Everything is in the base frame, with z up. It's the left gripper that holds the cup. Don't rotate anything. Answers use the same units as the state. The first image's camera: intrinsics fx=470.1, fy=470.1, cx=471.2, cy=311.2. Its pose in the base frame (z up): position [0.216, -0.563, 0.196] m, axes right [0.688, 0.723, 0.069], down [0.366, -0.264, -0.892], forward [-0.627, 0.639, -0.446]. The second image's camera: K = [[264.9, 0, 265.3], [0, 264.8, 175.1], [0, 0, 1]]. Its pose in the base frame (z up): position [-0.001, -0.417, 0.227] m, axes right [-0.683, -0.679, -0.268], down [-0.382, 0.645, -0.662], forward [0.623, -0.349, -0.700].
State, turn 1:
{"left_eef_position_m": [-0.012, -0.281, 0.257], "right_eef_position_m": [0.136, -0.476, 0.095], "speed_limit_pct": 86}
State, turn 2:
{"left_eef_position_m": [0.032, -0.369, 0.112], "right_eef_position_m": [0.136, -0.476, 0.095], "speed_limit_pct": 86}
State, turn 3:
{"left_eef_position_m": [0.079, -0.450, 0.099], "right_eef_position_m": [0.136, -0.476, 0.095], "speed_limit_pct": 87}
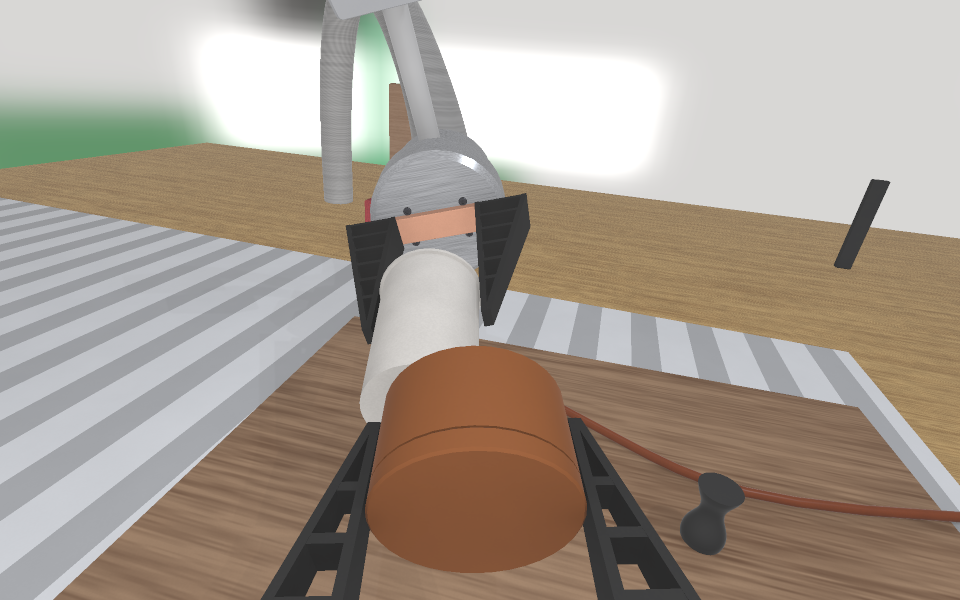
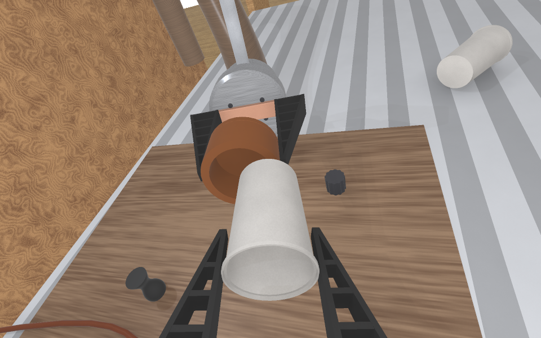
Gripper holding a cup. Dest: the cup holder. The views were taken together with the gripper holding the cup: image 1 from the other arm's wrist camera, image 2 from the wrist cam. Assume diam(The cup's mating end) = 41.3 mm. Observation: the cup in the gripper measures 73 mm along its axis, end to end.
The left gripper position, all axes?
[0.079, -0.450, 0.099]
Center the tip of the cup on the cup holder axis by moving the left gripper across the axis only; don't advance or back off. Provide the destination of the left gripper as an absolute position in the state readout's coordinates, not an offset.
[0.092, -0.437, 0.105]
